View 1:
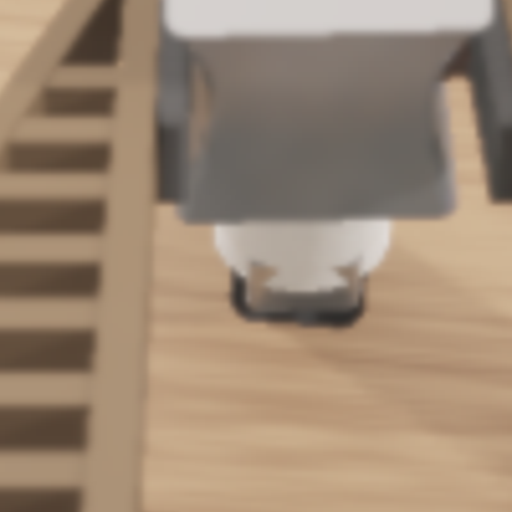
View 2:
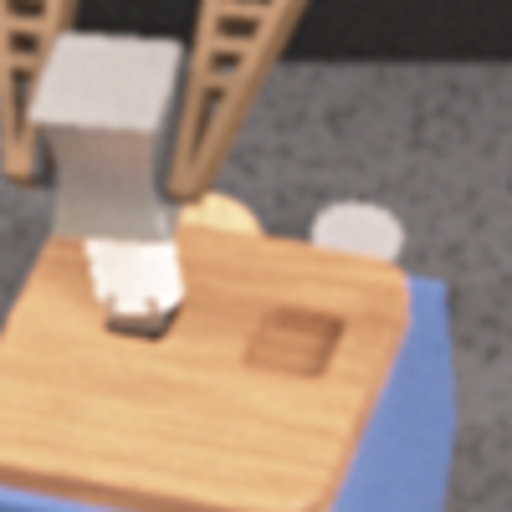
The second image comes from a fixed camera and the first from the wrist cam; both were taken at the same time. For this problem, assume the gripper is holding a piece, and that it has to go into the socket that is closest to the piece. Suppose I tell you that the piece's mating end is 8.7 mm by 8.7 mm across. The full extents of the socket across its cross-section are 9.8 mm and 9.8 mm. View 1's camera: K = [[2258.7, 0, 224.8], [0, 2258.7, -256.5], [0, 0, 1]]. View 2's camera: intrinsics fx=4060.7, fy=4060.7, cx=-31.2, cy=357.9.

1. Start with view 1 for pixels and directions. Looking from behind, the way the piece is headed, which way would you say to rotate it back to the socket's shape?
Clockwise.
